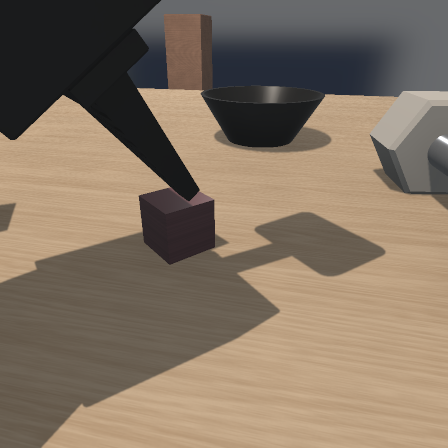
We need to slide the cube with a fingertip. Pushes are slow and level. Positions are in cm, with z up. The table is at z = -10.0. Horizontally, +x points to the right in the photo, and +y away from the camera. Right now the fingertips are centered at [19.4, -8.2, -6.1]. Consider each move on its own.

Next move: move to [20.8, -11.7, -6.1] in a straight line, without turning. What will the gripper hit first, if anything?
Nothing

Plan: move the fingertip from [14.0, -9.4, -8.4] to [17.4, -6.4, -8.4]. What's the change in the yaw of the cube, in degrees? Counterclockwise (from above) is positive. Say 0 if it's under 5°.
-8

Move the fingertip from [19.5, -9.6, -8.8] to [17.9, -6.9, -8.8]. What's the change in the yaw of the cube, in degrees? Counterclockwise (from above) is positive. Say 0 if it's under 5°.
-44

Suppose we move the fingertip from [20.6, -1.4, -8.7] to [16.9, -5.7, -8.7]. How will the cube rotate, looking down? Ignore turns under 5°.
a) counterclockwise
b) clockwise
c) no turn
a

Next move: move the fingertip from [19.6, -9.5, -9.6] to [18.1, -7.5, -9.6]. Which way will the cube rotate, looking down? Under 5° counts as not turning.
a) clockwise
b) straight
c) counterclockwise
a

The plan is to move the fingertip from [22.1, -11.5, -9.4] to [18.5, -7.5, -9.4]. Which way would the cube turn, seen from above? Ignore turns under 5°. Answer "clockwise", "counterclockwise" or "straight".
clockwise
